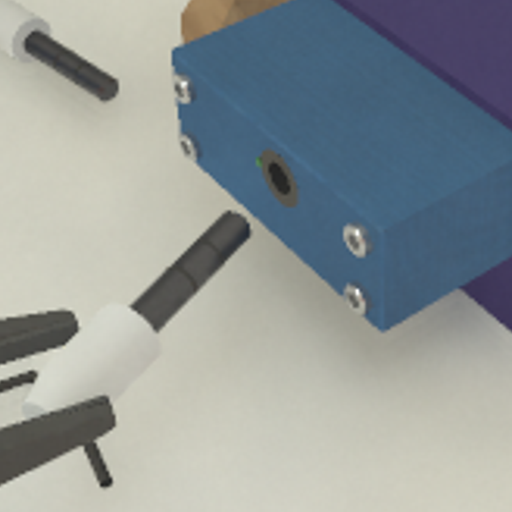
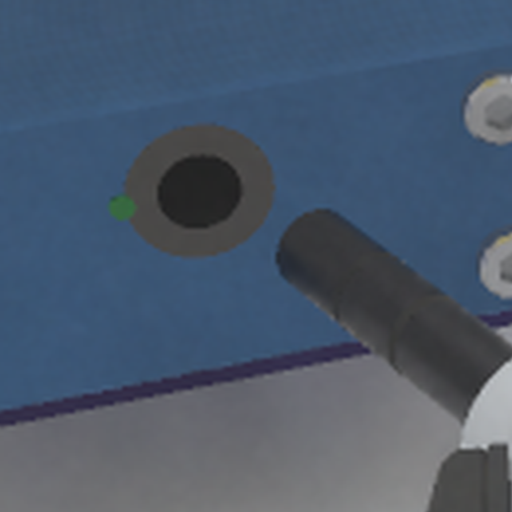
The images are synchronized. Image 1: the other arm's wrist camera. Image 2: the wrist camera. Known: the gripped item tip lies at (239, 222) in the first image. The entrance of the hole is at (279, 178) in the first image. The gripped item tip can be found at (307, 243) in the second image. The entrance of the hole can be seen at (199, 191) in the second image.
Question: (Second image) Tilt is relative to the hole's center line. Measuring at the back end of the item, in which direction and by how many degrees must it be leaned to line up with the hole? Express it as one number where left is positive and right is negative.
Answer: +20°
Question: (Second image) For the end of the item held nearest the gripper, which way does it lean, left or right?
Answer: right
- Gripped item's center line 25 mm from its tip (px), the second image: (494, 389)
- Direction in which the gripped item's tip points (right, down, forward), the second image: [-0.59, -0.38, 0.71]
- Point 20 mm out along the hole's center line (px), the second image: (236, 320)
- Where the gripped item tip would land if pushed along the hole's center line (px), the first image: (300, 191)
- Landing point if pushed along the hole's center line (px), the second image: (279, 162)
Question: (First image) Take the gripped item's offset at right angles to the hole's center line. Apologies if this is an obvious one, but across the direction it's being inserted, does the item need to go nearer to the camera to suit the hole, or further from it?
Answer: further
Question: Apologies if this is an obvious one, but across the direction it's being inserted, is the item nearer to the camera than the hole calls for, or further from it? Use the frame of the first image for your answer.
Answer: nearer
